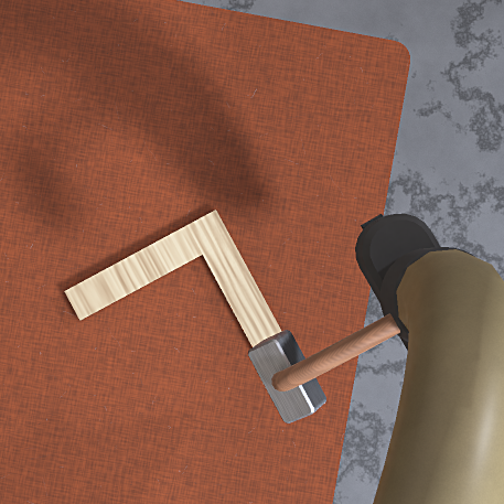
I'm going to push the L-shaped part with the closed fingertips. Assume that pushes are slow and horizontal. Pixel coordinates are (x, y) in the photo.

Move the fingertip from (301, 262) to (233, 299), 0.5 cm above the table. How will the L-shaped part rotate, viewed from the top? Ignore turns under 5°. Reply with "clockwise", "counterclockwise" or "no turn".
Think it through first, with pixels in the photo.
In the photo, it goes mostly left.
The center of mass is at (194, 285).
The push's line passes below the center of mass.
Pushing left, below the center of mass, turns it clockwise.
Answer: clockwise
